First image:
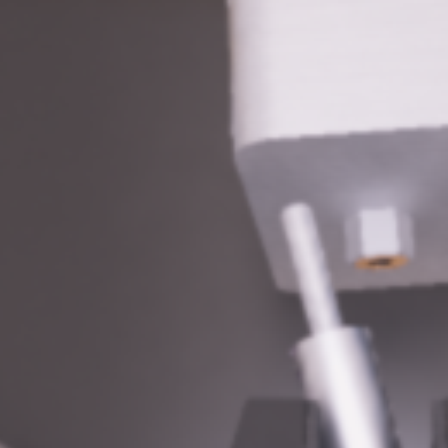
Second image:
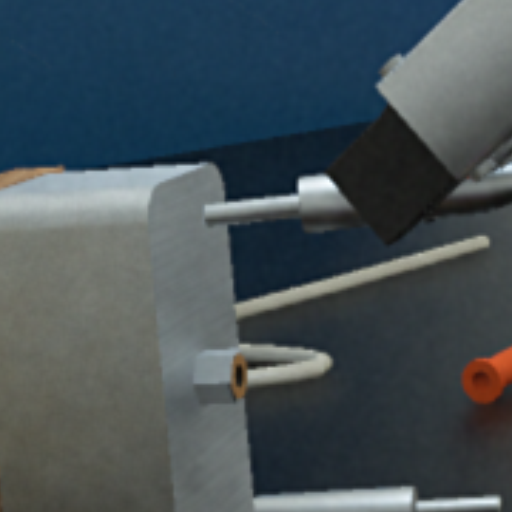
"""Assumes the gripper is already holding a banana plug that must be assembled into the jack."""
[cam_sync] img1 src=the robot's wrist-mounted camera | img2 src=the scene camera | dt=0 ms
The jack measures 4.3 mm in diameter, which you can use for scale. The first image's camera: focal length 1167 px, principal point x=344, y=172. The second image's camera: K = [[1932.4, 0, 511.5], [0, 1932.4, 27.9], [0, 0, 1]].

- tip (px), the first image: x=294, y=208
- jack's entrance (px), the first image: x=381, y=262
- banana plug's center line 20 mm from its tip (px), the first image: x=334, y=356
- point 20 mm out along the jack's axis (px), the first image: x=391, y=391
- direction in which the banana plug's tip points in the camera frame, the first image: [-0.26, -0.90, 0.35]
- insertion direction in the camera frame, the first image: [-0.07, -0.94, 0.33]
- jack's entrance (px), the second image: x=239, y=375
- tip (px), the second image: x=203, y=216
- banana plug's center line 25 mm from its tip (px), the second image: x=342, y=200
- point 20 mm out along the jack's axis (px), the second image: x=342, y=371
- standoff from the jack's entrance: 0 mm
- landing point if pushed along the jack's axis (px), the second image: x=201, y=216
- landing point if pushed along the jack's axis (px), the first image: x=294, y=205
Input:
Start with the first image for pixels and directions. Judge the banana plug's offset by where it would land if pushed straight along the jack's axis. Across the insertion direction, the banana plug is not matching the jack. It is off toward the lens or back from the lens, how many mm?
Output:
Toward the lens, 32 mm.
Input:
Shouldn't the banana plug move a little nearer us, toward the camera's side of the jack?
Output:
No
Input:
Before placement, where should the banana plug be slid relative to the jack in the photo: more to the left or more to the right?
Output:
It should be slid more to the right.
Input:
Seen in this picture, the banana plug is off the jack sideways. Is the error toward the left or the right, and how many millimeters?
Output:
Toward the left, 12 mm
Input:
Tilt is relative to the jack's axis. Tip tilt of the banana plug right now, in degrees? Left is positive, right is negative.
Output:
+11°
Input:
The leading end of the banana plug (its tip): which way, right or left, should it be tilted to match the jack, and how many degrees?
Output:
Right, 11°
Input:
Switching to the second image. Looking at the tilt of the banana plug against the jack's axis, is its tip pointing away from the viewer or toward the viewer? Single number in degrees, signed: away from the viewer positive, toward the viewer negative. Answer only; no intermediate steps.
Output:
-11
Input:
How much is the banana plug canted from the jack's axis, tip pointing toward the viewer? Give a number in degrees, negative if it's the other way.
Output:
11
